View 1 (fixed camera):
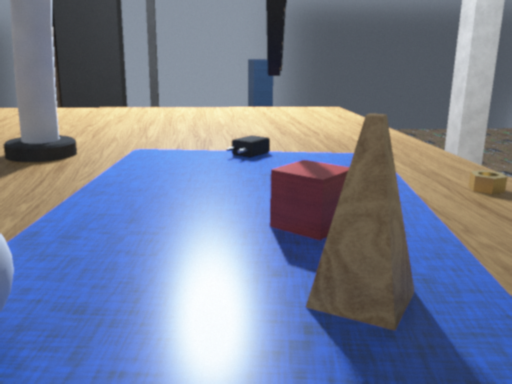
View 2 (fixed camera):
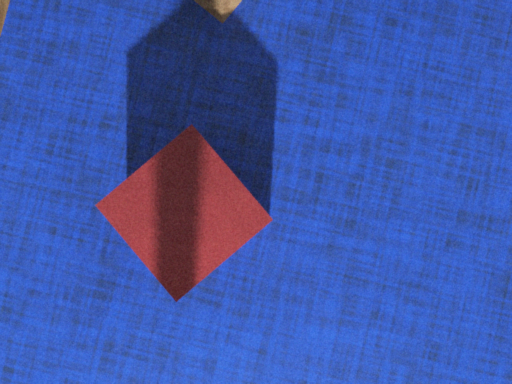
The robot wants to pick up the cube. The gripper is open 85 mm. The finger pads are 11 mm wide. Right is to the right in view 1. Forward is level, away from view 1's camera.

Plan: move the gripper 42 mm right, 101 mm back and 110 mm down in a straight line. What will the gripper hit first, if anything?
The cube
